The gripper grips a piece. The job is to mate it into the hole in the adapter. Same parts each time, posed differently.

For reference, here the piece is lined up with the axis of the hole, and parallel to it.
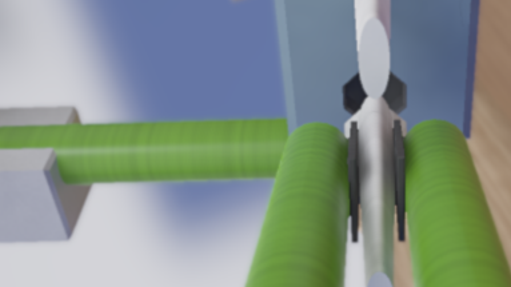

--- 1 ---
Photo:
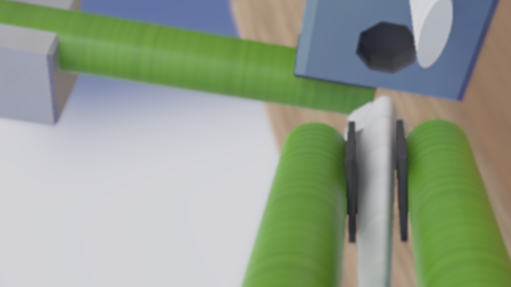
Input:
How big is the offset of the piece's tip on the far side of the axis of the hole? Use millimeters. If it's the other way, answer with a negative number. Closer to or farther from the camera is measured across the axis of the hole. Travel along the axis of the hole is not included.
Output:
-0.3

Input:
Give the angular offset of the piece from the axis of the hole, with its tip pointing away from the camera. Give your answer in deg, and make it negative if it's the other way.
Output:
0

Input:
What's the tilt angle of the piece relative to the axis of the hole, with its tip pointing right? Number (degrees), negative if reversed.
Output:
0

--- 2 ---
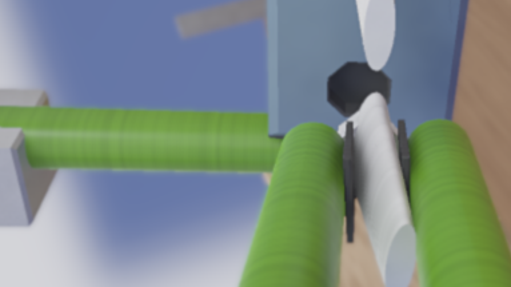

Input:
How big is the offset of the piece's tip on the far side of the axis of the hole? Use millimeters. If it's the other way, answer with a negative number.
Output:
+4.0

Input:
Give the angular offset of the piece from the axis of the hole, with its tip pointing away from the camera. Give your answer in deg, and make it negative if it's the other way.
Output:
+8

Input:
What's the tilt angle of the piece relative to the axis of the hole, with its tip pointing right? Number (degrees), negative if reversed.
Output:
-5

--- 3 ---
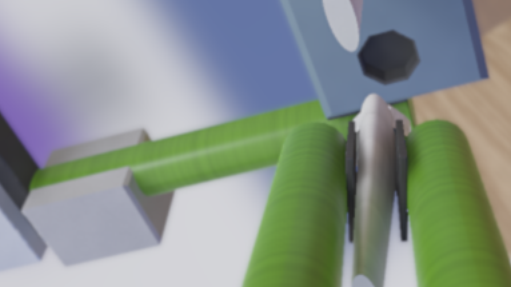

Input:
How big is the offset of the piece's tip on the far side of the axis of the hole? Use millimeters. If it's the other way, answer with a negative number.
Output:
-0.4

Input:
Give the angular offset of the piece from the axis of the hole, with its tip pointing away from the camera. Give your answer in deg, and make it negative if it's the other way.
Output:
-1

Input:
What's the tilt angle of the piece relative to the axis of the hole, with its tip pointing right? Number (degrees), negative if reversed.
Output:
+4

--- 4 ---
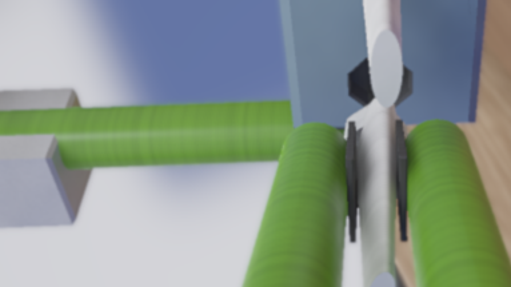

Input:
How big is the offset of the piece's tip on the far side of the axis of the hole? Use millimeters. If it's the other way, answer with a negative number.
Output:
+2.5

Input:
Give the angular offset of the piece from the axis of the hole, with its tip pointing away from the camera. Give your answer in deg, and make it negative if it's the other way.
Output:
+5

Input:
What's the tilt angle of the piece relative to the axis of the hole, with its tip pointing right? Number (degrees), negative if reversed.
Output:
+1

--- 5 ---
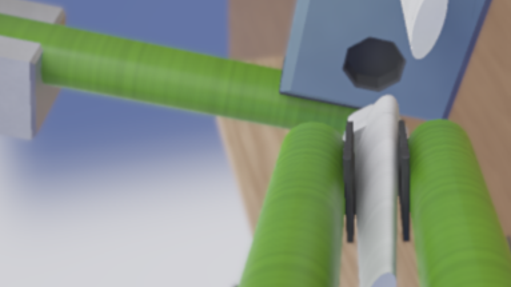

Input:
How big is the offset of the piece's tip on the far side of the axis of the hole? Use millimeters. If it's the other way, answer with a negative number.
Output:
-0.1

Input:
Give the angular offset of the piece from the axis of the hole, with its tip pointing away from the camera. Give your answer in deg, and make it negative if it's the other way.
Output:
0

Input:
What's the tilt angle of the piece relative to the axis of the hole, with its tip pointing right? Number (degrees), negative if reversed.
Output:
0

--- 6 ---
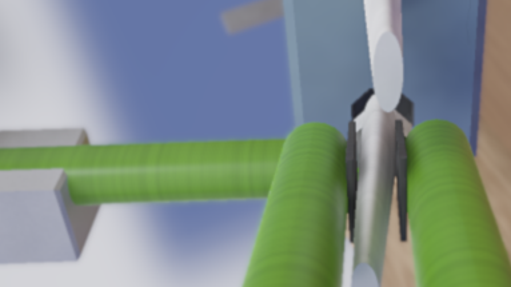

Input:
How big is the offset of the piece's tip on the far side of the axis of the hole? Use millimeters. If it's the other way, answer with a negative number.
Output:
-4.0

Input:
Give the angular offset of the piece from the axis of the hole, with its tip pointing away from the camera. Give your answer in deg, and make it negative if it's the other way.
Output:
0

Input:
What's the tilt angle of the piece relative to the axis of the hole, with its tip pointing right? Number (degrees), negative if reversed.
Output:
+5

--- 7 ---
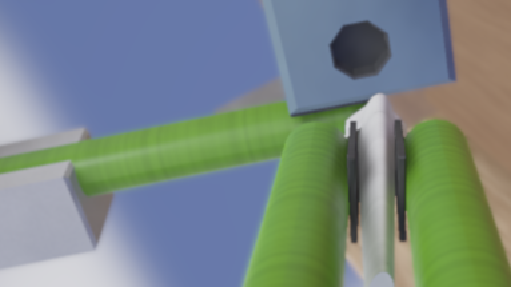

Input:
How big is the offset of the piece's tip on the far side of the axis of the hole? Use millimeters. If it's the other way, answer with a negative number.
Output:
+6.0

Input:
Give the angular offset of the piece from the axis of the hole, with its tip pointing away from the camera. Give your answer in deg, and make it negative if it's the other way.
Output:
-7

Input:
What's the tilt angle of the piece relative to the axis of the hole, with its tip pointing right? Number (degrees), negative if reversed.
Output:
+7
